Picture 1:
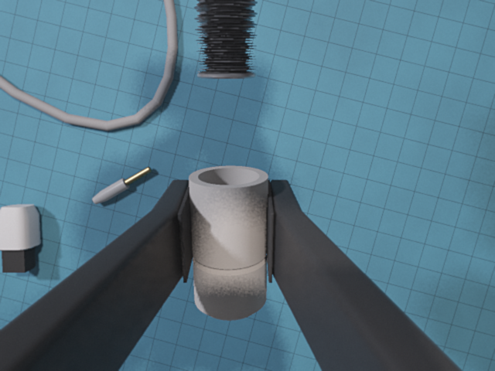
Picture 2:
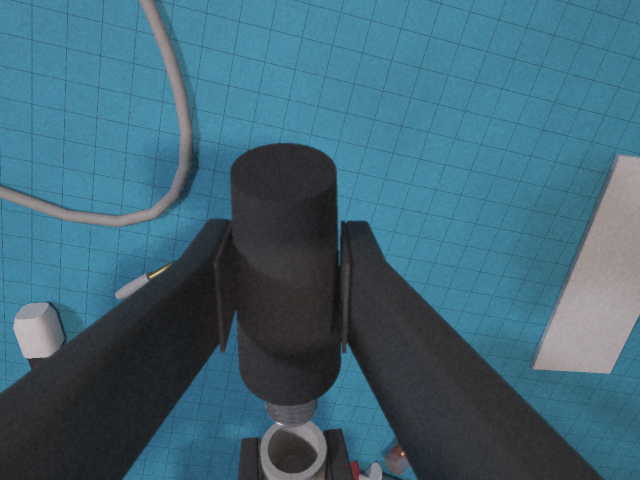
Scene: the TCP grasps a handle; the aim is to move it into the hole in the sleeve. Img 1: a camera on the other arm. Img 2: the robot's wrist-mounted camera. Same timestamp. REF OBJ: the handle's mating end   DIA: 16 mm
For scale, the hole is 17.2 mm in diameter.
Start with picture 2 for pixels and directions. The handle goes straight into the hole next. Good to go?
Yes. It's lined up and straight, so slide it straight in.
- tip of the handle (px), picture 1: [227, 77]
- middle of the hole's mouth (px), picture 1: [228, 175]
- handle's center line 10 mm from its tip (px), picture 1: [226, 36]
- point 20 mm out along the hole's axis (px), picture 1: [227, 103]
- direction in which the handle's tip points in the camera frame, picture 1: [0.00, 0.96, 0.29]
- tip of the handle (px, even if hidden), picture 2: [291, 404]
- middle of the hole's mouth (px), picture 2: [293, 447]
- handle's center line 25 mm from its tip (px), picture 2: [290, 353]
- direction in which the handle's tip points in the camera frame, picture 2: [-0.02, 0.76, 0.65]
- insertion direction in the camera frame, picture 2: [-0.02, 0.76, 0.65]
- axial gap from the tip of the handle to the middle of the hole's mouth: 0.027 m
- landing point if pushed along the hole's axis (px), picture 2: [293, 447]
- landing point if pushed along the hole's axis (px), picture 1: [228, 175]
